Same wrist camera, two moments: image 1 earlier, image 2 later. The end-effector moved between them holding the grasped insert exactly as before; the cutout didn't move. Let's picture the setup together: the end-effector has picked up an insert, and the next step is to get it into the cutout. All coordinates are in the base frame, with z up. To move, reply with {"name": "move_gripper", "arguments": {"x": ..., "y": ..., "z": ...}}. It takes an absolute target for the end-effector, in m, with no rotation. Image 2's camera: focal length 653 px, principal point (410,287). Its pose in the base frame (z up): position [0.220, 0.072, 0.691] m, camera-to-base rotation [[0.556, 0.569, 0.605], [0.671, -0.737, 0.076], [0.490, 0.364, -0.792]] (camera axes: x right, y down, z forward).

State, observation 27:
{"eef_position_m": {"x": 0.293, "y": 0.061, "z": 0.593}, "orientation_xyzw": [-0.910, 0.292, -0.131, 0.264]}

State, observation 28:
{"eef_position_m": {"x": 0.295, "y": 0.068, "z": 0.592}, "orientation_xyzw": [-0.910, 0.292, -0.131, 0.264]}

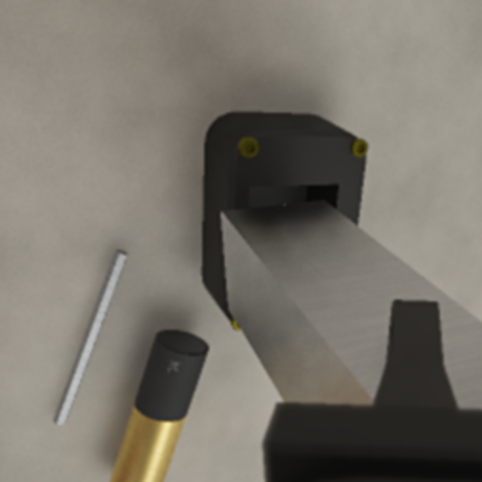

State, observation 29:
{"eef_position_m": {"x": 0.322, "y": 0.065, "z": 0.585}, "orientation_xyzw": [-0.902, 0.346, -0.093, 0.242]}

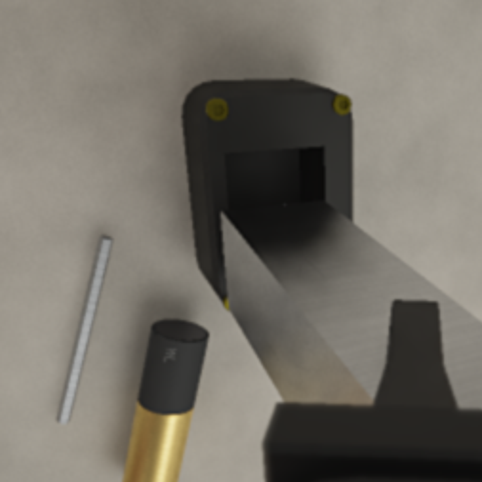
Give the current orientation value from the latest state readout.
[-0.902, 0.346, -0.093, 0.242]

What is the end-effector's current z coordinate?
0.585

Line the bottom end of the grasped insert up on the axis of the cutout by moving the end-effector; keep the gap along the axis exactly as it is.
{"name": "move_gripper", "arguments": {"x": 0.314, "y": 0.079, "z": 0.585}}

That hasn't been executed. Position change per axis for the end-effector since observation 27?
{"x": 0.029, "y": 0.004, "z": -0.008}
